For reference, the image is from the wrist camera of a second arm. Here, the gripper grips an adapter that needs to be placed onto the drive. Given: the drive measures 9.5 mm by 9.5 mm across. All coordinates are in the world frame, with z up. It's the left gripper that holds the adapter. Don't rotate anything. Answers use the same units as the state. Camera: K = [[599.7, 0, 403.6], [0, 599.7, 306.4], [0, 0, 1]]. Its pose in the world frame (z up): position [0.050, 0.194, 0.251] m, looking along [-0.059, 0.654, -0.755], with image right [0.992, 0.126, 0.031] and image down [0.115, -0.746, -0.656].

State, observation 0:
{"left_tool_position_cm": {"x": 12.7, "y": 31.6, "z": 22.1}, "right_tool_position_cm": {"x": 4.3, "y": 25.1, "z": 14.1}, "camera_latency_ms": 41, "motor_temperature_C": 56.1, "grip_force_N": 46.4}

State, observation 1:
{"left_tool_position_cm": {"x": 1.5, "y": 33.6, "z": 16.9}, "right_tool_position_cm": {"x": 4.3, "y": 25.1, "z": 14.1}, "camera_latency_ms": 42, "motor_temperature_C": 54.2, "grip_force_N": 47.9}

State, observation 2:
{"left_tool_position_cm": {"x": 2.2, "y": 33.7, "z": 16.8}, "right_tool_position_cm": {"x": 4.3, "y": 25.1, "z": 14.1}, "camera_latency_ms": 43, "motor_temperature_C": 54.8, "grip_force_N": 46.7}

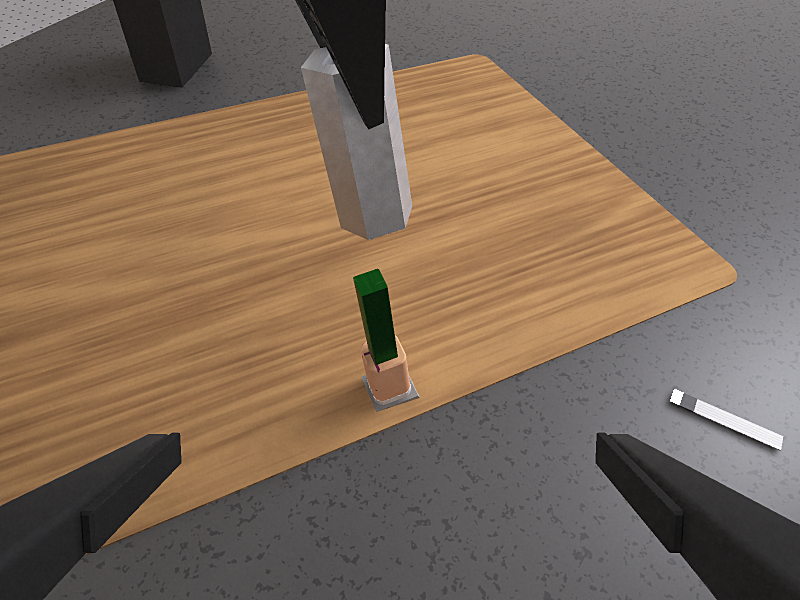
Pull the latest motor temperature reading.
54.8 C

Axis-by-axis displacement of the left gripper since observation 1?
{"x": 0.7, "y": 0.1, "z": -0.1}

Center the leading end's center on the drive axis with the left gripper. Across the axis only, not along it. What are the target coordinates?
{"x": 1.7, "y": 33.4, "z": 16.7}
